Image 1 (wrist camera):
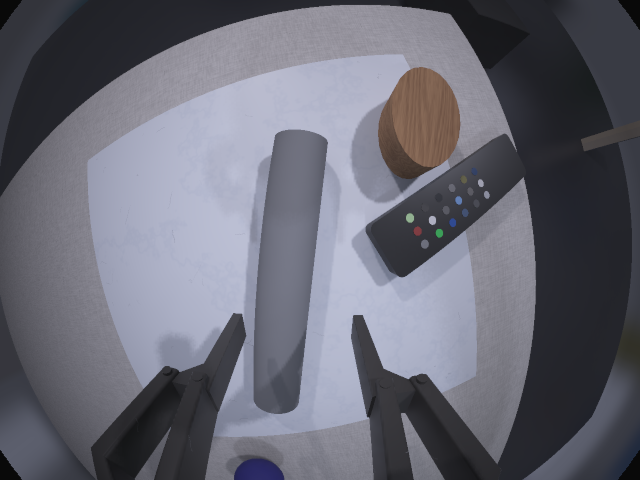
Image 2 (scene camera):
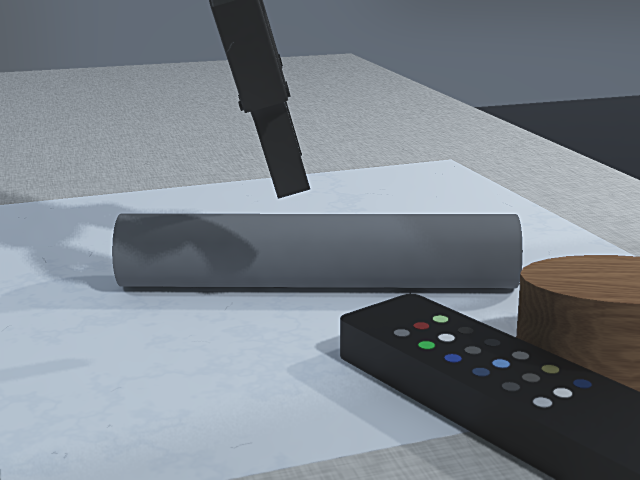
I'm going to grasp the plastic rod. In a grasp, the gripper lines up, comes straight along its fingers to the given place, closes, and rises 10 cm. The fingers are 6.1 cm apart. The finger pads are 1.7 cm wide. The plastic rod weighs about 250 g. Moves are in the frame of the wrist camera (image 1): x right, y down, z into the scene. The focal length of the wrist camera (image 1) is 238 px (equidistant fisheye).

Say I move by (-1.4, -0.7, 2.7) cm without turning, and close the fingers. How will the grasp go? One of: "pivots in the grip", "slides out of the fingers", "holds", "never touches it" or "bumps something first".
slides out of the fingers
